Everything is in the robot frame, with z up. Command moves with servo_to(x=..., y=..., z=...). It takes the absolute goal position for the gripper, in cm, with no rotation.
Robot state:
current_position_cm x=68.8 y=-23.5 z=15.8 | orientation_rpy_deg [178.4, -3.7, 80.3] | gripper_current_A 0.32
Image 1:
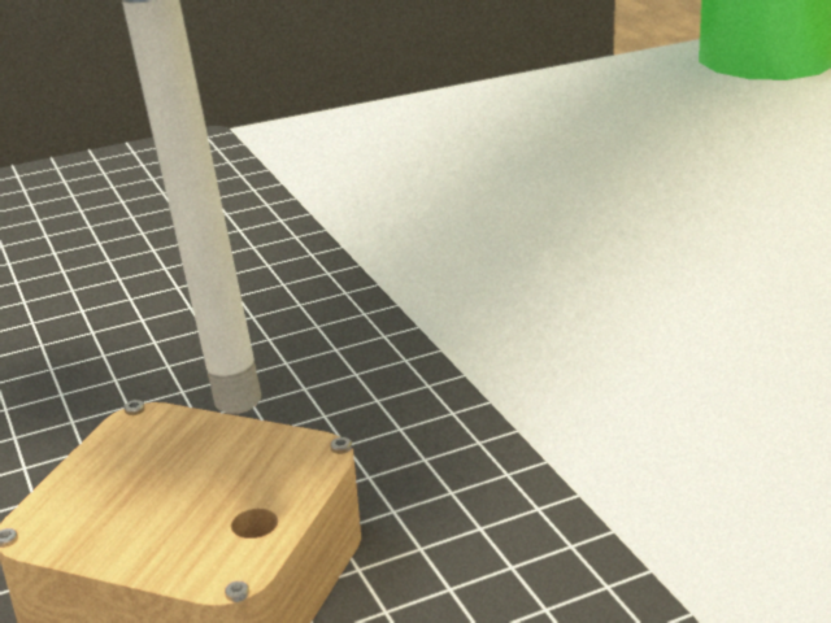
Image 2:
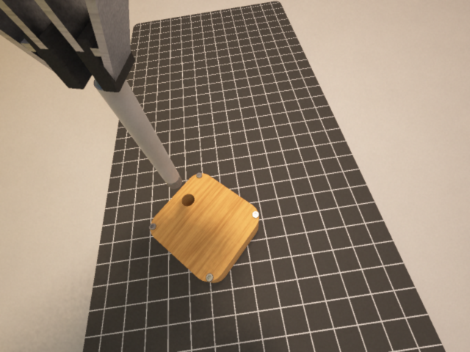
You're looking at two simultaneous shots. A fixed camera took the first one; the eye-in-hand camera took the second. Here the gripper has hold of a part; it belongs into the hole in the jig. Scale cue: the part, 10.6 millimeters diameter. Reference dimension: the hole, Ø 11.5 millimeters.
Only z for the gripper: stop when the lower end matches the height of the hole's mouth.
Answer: servo_to(x=68.8, y=-23.5, z=12.3)
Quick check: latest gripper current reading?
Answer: 0.32 A
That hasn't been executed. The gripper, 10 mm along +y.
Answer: servo_to(x=68.8, y=-22.5, z=15.8)
